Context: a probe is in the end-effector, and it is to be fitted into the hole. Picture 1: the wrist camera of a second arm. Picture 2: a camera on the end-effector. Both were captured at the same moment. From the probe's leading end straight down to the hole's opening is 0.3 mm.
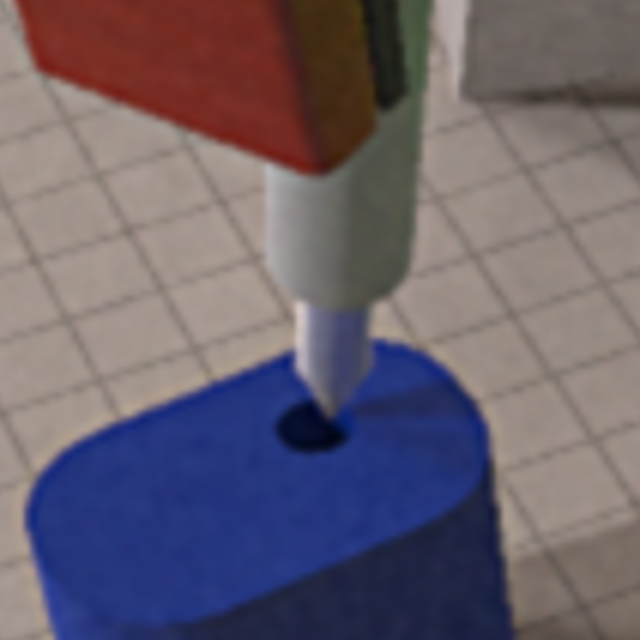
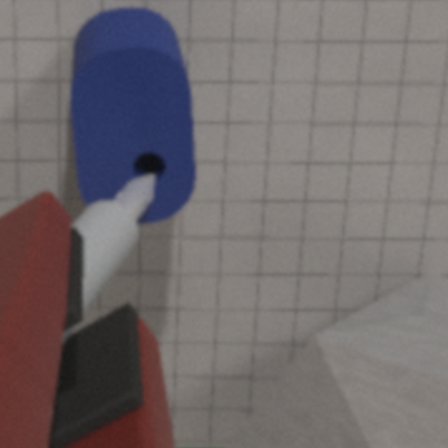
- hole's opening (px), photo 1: (316, 425)
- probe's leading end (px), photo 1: (332, 411)
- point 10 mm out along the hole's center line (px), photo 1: (298, 321)
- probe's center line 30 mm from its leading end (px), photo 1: (341, 191)
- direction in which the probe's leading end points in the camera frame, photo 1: [-0.14, 0.39, 0.91]
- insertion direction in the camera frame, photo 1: [0.02, 0.66, 0.75]
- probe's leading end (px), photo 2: (152, 176)
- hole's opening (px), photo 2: (149, 167)
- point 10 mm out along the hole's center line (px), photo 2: (152, 190)
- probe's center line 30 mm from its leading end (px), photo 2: (94, 247)
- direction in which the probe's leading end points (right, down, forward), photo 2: [0.35, -0.35, 0.87]
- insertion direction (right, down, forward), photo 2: [0.01, -0.37, 0.93]
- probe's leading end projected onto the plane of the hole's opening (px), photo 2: (152, 175)
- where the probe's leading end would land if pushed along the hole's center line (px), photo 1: (332, 413)

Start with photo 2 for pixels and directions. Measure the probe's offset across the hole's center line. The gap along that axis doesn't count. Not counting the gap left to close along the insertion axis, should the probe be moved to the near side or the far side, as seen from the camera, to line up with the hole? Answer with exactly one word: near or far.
near

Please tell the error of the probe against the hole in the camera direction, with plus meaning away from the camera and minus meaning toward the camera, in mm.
+2 mm

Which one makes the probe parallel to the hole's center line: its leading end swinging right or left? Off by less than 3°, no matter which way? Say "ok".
left

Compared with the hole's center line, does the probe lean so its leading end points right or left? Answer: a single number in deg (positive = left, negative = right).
-20
